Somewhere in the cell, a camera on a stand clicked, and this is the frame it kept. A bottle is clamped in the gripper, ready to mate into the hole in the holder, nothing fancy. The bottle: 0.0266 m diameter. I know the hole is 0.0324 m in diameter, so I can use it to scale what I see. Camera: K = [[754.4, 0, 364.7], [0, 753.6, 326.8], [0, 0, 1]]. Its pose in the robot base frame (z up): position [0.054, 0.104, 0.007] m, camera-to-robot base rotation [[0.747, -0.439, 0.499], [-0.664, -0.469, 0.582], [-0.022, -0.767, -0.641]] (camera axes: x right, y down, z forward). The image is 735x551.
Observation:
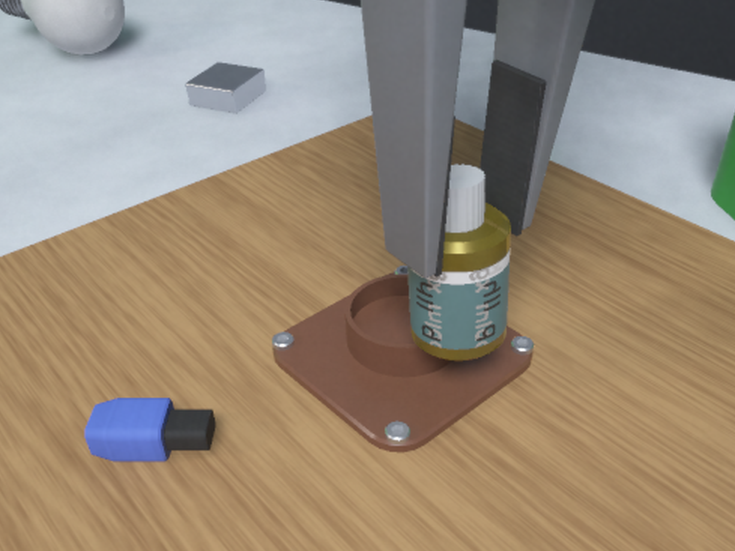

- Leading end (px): [458, 335]
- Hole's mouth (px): [404, 308]
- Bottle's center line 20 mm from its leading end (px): [458, 276]
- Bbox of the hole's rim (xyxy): [350, 277, 457, 343]
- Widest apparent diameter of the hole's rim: 107 px
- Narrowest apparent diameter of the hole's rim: 66 px
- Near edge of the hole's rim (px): [401, 344]
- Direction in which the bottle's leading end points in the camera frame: [0.08, 0.80, 0.60]
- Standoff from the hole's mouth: 2.3 mm
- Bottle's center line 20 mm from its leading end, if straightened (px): [462, 278]
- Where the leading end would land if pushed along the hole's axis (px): [458, 341]
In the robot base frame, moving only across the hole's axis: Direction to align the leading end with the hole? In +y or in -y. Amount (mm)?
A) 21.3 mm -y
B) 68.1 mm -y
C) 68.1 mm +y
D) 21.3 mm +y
D
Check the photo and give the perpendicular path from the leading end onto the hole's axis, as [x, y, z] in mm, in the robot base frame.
[-0.8, 21.3, 0.0]
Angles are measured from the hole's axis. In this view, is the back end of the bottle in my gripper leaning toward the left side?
Yes
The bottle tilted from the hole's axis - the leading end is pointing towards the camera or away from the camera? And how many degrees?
2.8 degrees towards
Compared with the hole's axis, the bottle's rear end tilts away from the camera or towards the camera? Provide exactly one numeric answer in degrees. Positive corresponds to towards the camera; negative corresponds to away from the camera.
-2.8
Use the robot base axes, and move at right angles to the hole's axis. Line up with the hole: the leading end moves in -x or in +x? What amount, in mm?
0.8 mm -x
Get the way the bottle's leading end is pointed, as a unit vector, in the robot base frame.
[0.01, -0.08, -1.00]
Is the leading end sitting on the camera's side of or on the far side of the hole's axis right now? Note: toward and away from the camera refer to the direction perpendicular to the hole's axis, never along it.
Camera's side
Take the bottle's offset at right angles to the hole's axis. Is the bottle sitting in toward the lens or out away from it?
in
